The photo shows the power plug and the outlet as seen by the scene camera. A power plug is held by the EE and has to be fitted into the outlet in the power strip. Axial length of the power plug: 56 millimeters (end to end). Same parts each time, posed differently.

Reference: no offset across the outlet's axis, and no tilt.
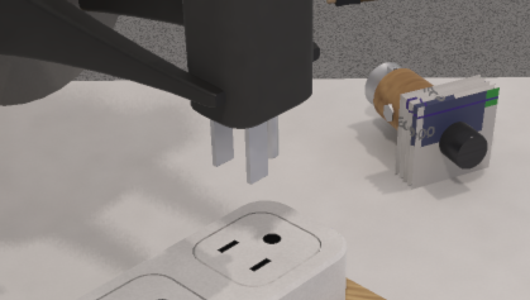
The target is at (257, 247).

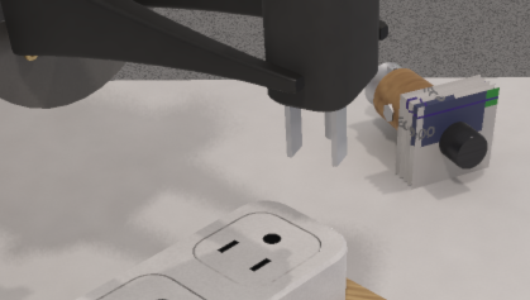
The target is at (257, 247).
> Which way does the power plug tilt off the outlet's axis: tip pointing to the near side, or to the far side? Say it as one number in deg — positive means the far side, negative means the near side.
1
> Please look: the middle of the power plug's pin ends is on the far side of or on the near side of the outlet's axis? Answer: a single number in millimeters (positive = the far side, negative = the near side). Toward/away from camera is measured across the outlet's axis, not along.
2.4
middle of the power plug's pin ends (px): (325, 147)
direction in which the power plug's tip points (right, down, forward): [0.05, 0.77, 0.63]

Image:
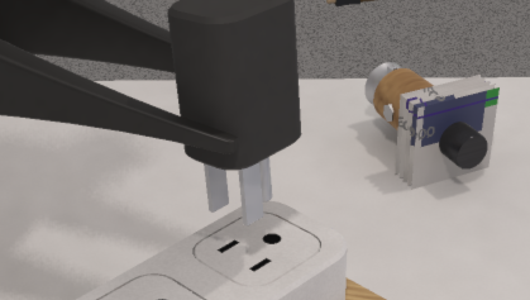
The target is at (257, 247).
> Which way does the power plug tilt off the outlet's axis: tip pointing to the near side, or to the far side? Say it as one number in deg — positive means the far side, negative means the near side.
-5
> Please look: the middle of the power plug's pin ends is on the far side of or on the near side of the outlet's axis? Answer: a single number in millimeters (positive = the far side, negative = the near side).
-0.8
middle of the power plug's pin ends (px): (249, 207)
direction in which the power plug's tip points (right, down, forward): [0.06, 0.83, 0.55]

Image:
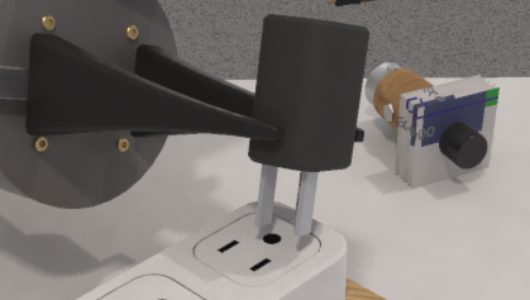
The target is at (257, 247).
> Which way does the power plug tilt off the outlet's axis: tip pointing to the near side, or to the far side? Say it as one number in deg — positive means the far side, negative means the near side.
-24
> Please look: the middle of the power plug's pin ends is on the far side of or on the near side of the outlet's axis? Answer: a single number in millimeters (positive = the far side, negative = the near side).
3.1
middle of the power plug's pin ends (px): (291, 228)
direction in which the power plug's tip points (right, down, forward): [-0.12, 0.96, 0.26]

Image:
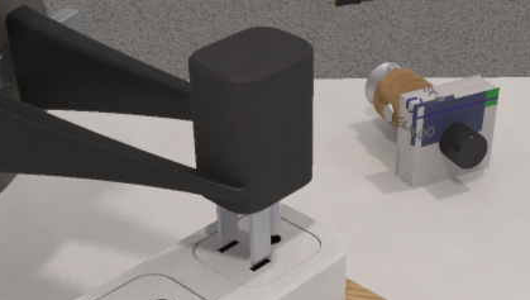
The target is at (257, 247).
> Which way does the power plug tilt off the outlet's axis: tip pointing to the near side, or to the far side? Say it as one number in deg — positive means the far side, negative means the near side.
0
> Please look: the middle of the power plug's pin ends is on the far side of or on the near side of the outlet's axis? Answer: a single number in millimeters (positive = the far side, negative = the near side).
-0.2
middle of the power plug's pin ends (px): (257, 240)
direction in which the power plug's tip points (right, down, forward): [0.01, 0.78, 0.63]

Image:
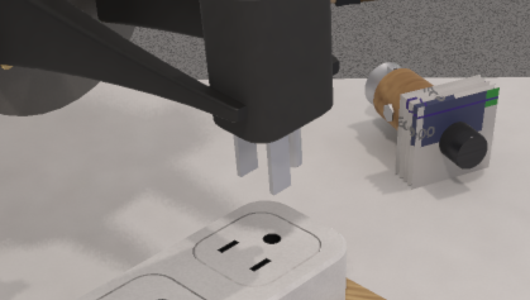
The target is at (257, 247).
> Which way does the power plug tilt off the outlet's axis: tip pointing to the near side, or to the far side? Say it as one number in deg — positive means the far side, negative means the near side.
2
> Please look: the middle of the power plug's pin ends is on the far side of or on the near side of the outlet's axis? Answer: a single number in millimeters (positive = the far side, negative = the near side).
2.3
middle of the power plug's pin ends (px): (278, 173)
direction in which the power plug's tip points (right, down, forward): [0.06, 0.75, 0.66]
